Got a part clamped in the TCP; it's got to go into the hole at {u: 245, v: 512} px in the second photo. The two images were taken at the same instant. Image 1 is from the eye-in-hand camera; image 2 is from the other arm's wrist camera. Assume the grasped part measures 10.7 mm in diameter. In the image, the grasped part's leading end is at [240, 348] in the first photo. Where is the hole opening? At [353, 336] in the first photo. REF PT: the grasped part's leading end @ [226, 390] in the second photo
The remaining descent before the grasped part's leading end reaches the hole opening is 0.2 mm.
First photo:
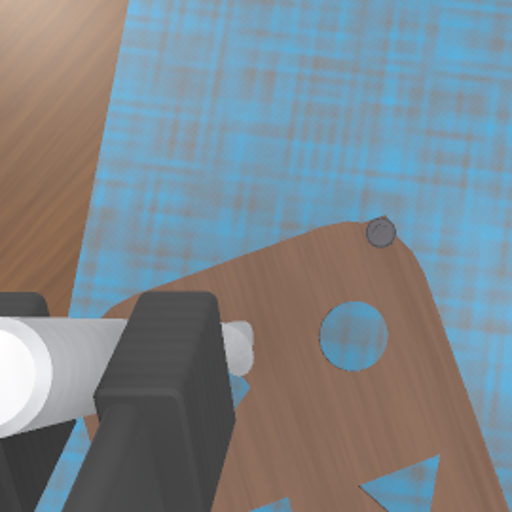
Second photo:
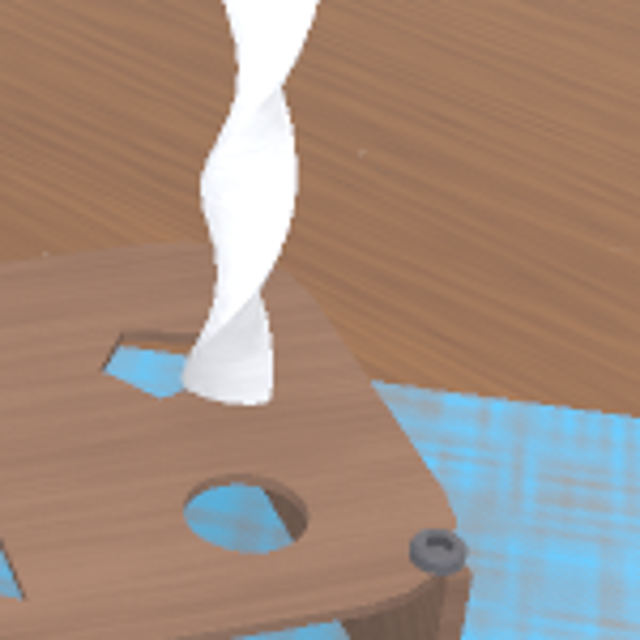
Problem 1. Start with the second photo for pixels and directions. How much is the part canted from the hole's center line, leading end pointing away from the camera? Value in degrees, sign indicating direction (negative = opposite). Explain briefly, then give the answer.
If it were straight, the part would be seen about 54° from end-on
It's seen about 54° from end-on
Its rear end leans 54 - 54 = 0°
=> 0
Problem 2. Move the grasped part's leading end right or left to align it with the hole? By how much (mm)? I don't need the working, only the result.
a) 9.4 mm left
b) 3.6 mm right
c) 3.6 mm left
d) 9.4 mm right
b
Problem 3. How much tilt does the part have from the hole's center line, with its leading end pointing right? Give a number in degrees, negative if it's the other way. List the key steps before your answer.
Leading end at [226, 390]
50 mm back along its center line: [266, 11]
If it were straight, that would be at [263, 8]
The difference has a component of 3.8 px right
At about 9.51 px/mm, that's 3.8 / 9.51 = 0.4 mm
Its rear end leans asin(0.4 / 50) = 0° that way
=> 0
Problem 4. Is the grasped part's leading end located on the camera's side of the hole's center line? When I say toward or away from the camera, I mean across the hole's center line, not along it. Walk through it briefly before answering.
Leading end at [226, 390], hole at [245, 512]
Gap along the axis ≈ 0.2 mm
Pushed straight in, it lands at [226, 391]
Its miss has a component of 117.9 px away from the camera
Scale that way ≈ 5.27 px/mm
Offset = 117.9 / 5.27 = 22.4 mm
=> no
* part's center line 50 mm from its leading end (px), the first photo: [173, 356]
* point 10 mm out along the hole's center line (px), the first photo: [348, 336]
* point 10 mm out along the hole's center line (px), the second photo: [253, 440]
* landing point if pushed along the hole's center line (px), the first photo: [240, 348]
